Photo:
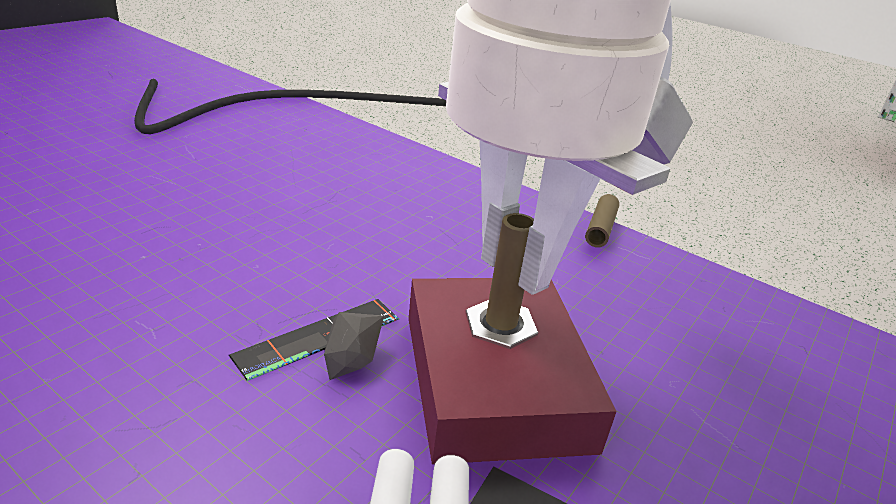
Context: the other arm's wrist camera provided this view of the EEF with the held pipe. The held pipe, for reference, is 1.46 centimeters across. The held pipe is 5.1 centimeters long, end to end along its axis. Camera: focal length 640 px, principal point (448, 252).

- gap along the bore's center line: 0.1 mm
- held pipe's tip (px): (501, 320)
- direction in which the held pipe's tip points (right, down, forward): [-0.10, 0.84, 0.53]
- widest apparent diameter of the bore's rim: 38 px
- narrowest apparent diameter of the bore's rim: 23 px
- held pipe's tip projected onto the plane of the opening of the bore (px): (501, 320)
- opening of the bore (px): (501, 320)
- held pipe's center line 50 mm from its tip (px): (519, 224)
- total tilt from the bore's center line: 0 degrees
